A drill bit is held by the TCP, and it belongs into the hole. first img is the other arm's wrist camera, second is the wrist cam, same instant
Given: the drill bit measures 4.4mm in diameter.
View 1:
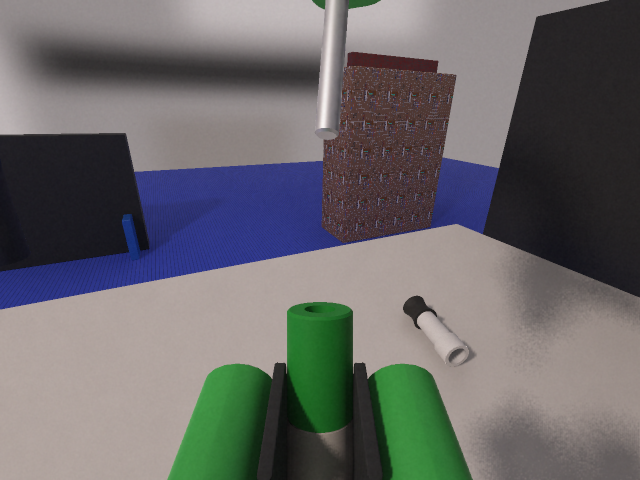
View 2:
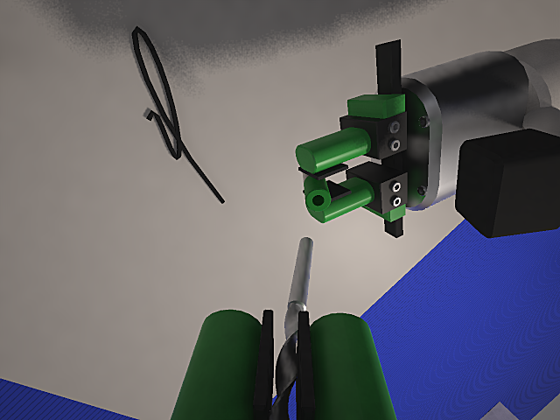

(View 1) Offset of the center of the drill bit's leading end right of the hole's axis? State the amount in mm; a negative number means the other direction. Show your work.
Leading end at (326, 135), hole at (320, 308)
Gap along the axis ≈ 29.9 mm
Pushed straight in, it lands at (326, 300)
Its miss has a component of 6.5 px right
Scale that way ≈ 5.78 px/mm
Offset = 6.5 / 5.78 = 1.1 mm
Answer: 1.1

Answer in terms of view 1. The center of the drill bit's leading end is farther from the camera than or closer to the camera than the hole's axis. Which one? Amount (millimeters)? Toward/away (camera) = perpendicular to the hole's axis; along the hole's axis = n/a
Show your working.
View 1: leading end at (326, 135), hole at (320, 308)
View 2: leading end at (306, 242), hole at (318, 200)
Let g be the gap along the axis, d the offset away from view 1's camera, and s the offset to the right in view 1
s ≈ 1.1 mm
In view 1 it looks 30.5 mm out along the axis: 0.97 g + 0.24 d = 30.5
In view 2 it looks -6.2 mm across the axis (right is positive): -1.0 d + 0.03 s = -6.2
Solving: g = 29.9 mm, d = 6.2 mm
Answer: Farther, 6.2 mm

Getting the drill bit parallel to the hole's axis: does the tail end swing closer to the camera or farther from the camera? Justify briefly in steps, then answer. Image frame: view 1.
Leading end at (326, 135)
20 mm back along its center line: (334, 32)
If it were straight, that would be at (326, 23)
The difference has a component of 8.6 px farther from the camera
At about 3.6 px/mm, that's 8.6 / 3.6 = 2.4 mm
Its tail end leans asin(2.4 / 20) = 7° that way, so its leading end points closer to the camera
Answer: Closer

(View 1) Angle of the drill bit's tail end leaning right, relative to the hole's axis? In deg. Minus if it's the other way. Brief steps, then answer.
Leading end at (326, 135)
20 mm back along its center line: (334, 32)
If it were straight, that would be at (326, 23)
The difference has a component of 8.4 px right
At about 5.47 px/mm, that's 8.4 / 5.47 = 1.5 mm
Its tail end leans asin(1.5 / 20) = 4° that way, so its leading end points left
Answer: 4
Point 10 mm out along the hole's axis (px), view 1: (320, 247)
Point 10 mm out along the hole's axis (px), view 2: (320, 212)
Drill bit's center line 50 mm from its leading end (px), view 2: (281, 409)
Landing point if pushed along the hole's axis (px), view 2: (303, 200)

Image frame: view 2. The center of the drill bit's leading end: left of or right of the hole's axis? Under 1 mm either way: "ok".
Left

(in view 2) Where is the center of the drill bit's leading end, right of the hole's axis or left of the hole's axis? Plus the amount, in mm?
Left, 6.3 mm
